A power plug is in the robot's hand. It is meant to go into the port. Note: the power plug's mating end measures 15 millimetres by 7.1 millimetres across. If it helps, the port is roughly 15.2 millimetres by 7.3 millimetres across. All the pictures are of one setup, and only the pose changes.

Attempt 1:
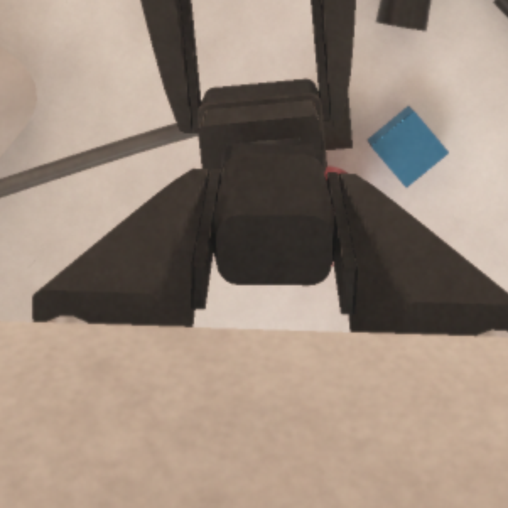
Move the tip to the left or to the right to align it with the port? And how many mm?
left, 2.1 mm
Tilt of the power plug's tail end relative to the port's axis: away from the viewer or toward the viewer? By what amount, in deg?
0°
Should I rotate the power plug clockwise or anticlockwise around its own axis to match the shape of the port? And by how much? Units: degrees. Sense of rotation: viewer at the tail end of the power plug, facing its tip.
anticlockwise, 6°
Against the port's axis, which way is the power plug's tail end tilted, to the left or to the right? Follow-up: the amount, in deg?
0°
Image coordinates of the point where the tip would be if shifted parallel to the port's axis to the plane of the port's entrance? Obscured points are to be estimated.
(272, 158)
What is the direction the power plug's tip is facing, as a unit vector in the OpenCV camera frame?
[0.00, -0.15, 0.99]

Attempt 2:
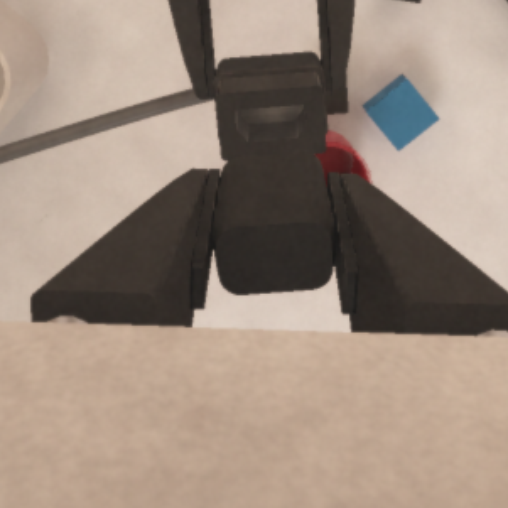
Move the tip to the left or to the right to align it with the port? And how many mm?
left, 0.1 mm
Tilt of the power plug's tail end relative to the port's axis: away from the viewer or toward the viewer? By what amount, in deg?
0°
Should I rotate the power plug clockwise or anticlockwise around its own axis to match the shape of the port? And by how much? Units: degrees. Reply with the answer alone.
0°
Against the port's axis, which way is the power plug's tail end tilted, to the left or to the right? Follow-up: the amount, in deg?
0°
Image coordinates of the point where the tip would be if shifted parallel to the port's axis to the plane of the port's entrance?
(271, 123)
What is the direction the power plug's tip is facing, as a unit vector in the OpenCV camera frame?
[0.00, -0.20, 0.98]

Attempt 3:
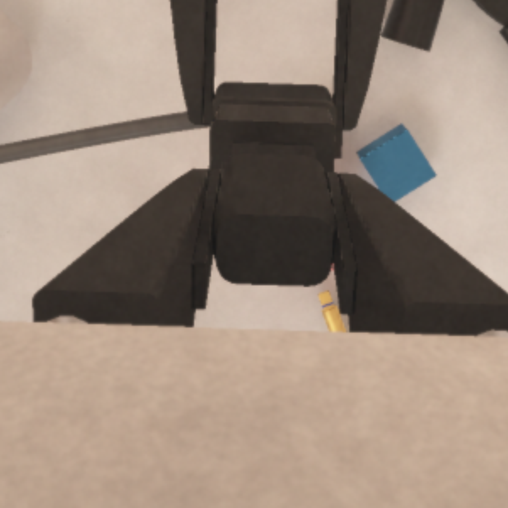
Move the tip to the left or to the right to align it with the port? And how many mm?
0.0 mm
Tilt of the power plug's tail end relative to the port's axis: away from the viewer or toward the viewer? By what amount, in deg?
0°
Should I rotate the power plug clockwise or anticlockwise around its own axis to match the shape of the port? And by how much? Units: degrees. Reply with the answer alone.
0°
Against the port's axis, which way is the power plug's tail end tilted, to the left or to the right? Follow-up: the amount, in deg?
0°
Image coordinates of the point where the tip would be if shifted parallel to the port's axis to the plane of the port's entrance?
(272, 161)
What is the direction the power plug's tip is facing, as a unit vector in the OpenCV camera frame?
[0.00, -0.15, 0.99]

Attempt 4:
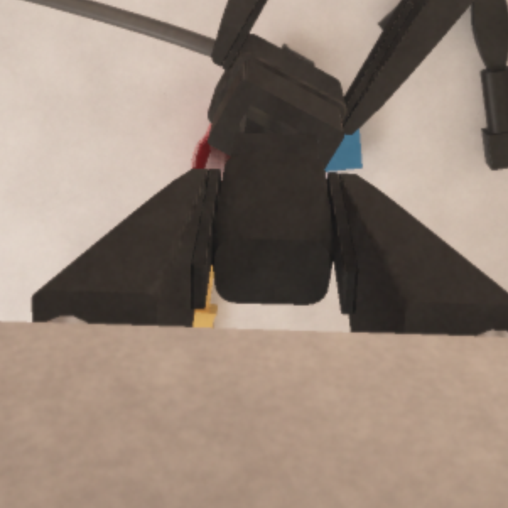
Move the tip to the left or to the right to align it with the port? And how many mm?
0.0 mm
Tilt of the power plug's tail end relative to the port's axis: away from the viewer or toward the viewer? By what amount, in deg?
away, 1°
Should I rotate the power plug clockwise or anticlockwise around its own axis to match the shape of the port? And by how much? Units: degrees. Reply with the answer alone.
clockwise, 28°
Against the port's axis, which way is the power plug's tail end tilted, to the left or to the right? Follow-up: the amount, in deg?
0°
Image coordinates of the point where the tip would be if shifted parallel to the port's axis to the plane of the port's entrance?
(275, 138)
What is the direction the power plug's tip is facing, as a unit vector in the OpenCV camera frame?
[0.02, -0.27, 0.96]
